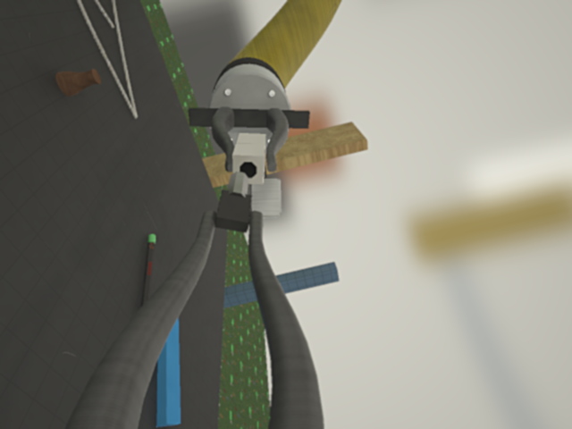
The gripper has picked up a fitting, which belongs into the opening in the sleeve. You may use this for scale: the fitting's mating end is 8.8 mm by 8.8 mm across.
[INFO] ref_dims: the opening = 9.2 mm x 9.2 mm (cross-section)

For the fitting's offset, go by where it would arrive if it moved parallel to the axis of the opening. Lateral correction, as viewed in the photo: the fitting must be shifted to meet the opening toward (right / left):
Right
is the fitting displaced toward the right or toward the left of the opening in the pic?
toward the left
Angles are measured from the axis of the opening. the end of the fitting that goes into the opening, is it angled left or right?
left
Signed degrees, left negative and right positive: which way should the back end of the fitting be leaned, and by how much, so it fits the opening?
-2°
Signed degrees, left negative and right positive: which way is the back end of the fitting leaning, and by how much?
+2°
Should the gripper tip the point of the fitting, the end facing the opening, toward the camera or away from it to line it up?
Away from it
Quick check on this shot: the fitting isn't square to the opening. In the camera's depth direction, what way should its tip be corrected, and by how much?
Away from the camera, 3°
